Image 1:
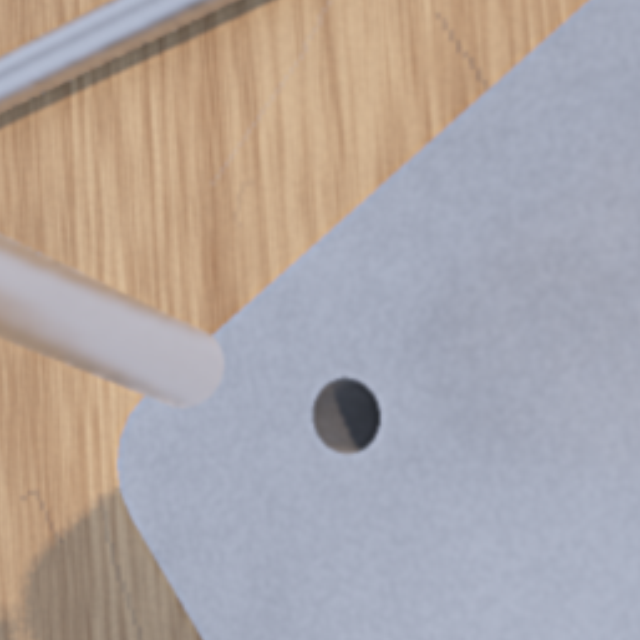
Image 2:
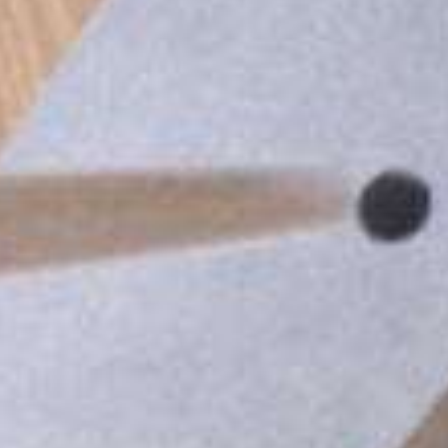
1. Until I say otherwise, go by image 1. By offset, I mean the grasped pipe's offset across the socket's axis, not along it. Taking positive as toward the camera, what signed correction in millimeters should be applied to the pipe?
-1.5 mm
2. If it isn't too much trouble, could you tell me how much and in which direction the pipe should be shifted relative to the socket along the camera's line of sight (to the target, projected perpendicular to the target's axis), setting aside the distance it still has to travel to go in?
1.5 mm away from the camera
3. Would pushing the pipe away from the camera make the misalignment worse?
No
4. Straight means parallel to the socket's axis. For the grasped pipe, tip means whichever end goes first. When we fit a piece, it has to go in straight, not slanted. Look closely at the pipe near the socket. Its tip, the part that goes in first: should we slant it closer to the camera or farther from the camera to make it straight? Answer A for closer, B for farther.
A
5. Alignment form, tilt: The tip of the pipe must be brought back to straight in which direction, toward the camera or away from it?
The tip must be brought back 12° toward the camera.
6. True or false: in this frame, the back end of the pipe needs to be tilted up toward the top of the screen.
False
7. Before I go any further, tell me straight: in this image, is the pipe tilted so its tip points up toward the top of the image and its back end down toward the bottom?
No
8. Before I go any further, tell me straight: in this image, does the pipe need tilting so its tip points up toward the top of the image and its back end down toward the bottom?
Yes
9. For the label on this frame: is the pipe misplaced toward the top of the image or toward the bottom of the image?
Top
